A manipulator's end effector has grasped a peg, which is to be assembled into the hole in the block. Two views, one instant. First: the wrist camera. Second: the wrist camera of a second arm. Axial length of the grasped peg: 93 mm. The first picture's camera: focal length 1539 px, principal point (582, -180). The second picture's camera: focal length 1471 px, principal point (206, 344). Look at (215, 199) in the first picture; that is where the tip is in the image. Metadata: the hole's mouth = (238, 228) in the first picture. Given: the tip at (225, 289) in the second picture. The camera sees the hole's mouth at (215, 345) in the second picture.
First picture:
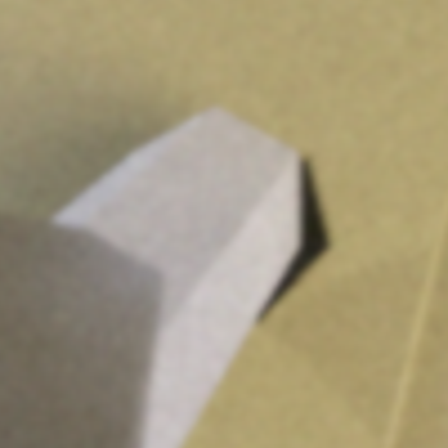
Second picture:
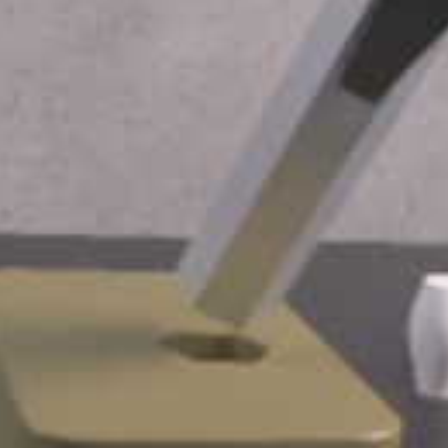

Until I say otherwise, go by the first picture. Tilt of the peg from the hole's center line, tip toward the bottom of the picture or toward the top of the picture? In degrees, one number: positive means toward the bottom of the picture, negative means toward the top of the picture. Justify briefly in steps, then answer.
Tip at (215, 199)
20 mm back along its center line: (173, 249)
If it were straight, that would be at (162, 139)
The difference has a component of 101.2 px toward the bottom of the picture
At about 9.35 px/mm, that's 101.2 / 9.35 = 10.8 mm
Its rear end leans asin(10.8 / 20) = 33° that way, so its tip points toward the top of the picture
=> -33

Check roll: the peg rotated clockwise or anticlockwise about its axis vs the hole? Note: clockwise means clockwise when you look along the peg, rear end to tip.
clockwise

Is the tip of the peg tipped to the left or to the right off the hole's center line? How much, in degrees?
5 degrees left
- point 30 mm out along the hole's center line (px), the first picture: (162, 142)
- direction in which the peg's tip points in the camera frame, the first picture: [-0.02, -0.01, 1.00]
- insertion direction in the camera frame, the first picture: [0.08, 0.53, 0.84]
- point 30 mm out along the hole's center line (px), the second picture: (229, 205)
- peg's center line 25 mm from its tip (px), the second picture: (275, 206)
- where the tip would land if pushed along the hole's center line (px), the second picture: (220, 345)
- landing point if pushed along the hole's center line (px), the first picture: (243, 231)

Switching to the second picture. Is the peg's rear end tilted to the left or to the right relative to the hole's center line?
right

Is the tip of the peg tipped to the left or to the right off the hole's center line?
left
